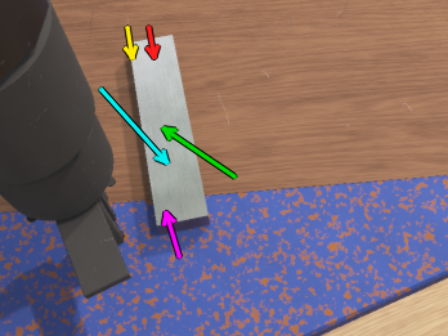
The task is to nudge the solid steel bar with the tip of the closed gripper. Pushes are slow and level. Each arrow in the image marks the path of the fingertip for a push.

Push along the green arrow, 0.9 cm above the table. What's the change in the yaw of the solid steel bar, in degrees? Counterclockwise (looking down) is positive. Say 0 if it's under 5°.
-14
